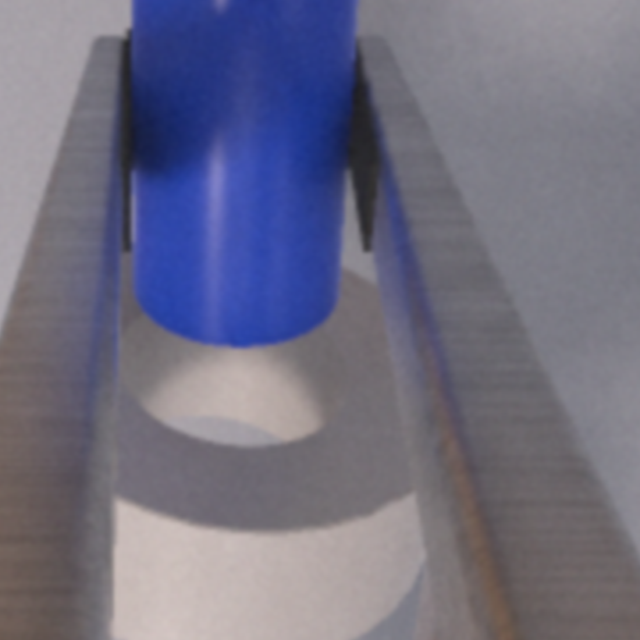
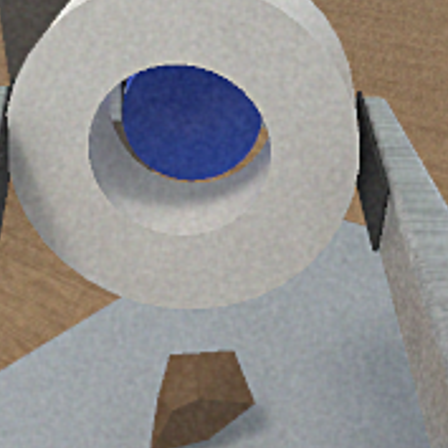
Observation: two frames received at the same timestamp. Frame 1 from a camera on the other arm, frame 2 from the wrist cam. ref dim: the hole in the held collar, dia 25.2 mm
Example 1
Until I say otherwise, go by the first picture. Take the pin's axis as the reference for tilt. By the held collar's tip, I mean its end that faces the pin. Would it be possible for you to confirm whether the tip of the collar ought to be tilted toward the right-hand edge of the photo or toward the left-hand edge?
It ought to be tilted toward the left-hand edge.
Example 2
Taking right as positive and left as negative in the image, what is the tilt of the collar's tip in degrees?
6°
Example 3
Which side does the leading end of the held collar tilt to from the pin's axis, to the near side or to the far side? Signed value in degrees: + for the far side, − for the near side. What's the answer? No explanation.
-1
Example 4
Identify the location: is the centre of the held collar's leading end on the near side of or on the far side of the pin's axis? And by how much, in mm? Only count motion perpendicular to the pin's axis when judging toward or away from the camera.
4.0 mm to the near side
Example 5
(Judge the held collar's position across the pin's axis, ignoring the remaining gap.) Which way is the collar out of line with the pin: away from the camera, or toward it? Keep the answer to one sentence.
It is out of line toward the camera.
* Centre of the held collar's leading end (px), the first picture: [233, 364]
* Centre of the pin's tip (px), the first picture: [236, 284]
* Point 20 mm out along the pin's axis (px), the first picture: [232, 428]
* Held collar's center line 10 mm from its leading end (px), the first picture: [222, 434]
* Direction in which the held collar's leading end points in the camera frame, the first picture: [0.10, -0.87, -0.49]
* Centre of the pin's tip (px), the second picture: [191, 115]
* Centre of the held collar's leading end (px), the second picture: [191, 106]
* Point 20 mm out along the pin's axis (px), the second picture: [192, 160]
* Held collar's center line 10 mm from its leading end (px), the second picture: [184, 130]
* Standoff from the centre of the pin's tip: 7.8 mm
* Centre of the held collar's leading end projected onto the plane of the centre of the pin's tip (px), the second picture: [191, 91]
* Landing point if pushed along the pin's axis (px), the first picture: [235, 306]
